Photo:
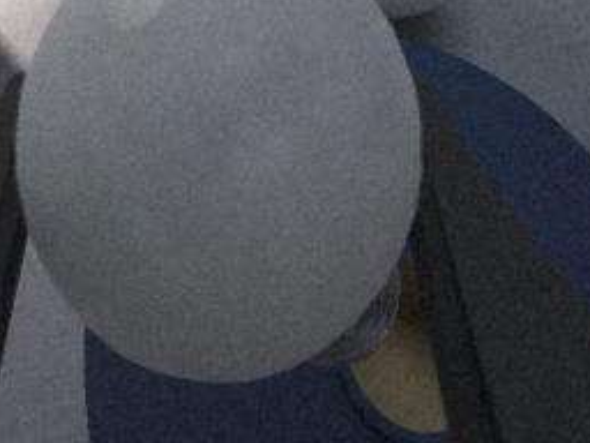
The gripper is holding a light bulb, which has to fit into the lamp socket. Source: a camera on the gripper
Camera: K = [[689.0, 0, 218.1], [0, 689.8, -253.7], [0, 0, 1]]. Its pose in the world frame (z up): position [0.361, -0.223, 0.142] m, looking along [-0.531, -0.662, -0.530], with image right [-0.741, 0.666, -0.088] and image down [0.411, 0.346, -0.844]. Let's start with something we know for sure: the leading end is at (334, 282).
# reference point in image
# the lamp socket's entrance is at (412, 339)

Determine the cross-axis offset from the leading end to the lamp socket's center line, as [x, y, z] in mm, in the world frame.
[-7.9, 7.2, 0.0]
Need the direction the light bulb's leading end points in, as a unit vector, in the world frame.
[-0.21, 0.19, -0.96]
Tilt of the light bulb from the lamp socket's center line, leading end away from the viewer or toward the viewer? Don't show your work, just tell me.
away
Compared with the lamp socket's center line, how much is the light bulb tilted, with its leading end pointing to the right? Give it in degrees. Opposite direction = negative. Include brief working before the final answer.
Leading end at (334, 282)
50 mm back along its center line: (169, 48)
If it were straight, that would be at (334, 23)
The difference has a component of 157.5 px to the left
At about 11.66 px/mm, that's 157.5 / 11.66 = 13.5 mm
Its tail end leans asin(13.5 / 50) = 16° that way, so its leading end points to the right
=> 16
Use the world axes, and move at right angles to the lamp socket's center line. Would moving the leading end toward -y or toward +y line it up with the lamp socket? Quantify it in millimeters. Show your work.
Move to the right ≈ 10.3 mm, along [-0.53, 0.85, 0.00]
Move away from the viewer ≈ 2.9 mm, along [-0.85, -0.53, 0.00]
y: 10.3 × 0.85 + 2.9 × -0.53 = 7.2 mm
=> 7.2 mm +y
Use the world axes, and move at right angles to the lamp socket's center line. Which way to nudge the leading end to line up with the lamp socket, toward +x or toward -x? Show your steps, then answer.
Move to the right ≈ 10.3 mm, along [-0.53, 0.85, 0.00]
Move away from the viewer ≈ 2.9 mm, along [-0.85, -0.53, 0.00]
x: 10.3 × -0.53 + 2.9 × -0.85 = -7.9 mm
=> -x
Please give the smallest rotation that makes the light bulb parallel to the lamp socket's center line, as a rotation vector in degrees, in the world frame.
[-11, -12, 0]
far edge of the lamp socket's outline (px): (416, 262)
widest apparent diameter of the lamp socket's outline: 179 px
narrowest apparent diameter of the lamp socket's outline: 134 px
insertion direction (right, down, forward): [0.09, 0.84, 0.53]
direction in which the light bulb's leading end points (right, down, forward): [0.37, 0.79, 0.50]
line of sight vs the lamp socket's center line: 18 degrees
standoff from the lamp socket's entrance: 18.5 mm
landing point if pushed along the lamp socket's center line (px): (333, 341)
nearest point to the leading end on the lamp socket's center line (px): (422, 279)
